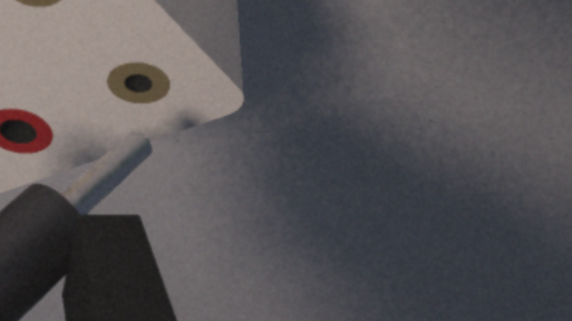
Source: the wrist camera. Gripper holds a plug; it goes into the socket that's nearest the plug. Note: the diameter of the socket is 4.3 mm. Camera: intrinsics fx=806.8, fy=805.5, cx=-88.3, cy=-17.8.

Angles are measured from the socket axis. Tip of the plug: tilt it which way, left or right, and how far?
33° to the left
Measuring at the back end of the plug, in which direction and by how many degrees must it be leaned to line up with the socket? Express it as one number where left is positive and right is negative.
-33°
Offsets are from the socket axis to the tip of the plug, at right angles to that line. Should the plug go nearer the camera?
No
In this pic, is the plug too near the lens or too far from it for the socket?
Too near
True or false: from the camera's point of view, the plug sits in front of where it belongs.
True
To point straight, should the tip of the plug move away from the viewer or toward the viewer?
toward
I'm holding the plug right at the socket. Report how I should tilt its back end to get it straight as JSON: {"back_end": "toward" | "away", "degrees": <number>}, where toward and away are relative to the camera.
{"back_end": "away", "degrees": 6}
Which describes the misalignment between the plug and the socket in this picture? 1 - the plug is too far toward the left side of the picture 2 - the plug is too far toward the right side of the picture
2
